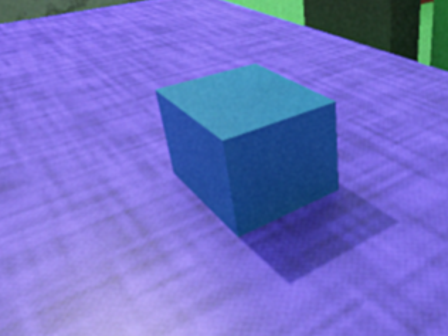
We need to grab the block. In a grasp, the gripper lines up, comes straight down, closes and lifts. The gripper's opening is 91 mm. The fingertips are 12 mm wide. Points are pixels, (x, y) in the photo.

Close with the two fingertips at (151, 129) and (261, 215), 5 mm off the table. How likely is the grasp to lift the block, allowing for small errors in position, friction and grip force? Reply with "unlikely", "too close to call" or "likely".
too close to call
